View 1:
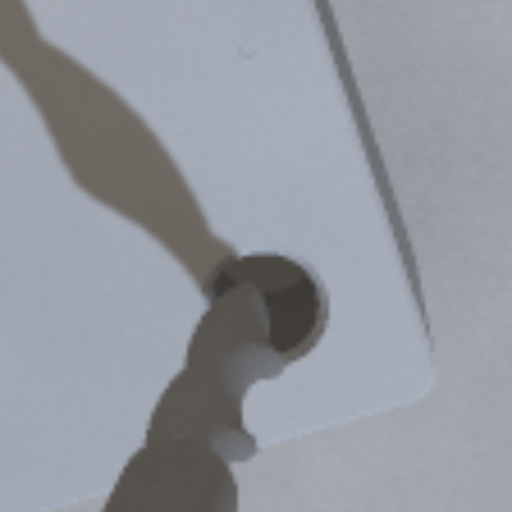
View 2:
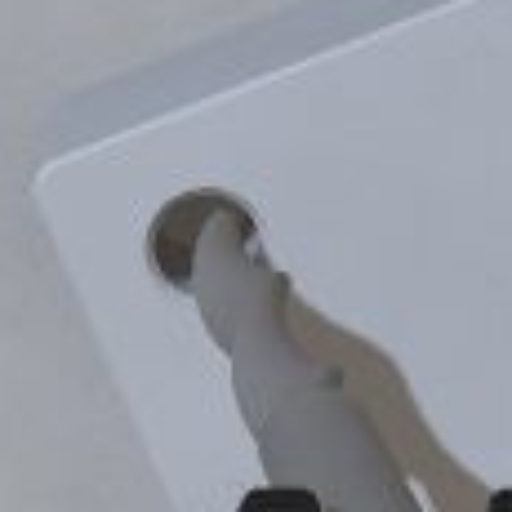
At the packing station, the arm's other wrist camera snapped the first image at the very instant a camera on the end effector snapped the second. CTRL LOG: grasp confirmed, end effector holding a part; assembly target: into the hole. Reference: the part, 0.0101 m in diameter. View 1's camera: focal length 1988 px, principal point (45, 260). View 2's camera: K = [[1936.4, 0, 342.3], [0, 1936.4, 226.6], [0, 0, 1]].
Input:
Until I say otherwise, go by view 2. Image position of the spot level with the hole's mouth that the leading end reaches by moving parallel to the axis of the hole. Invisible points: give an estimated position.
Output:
(222, 242)

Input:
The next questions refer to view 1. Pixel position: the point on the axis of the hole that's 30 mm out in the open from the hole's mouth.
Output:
(260, 412)

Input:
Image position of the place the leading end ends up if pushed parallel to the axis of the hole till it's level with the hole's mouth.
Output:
(249, 313)

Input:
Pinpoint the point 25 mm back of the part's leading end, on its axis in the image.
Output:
(218, 399)

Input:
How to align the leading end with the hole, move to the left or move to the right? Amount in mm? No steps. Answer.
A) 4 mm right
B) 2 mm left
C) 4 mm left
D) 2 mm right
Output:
D

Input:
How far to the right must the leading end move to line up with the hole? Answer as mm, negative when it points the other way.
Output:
+2

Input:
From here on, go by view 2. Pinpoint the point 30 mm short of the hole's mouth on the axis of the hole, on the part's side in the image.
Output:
(223, 330)

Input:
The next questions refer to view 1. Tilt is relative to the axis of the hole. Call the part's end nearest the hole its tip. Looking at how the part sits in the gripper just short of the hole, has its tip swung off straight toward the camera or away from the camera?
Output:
Its tip has swung 4° away from the camera.

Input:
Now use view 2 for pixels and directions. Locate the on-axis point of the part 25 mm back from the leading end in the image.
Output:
(264, 334)

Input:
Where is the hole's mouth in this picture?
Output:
(208, 249)

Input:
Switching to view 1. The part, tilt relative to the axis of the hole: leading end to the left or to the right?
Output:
right

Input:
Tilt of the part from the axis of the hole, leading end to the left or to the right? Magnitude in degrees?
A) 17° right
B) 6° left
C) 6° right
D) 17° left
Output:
C

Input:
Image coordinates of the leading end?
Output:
(248, 326)

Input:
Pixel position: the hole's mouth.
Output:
(263, 308)

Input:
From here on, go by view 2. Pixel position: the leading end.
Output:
(224, 252)
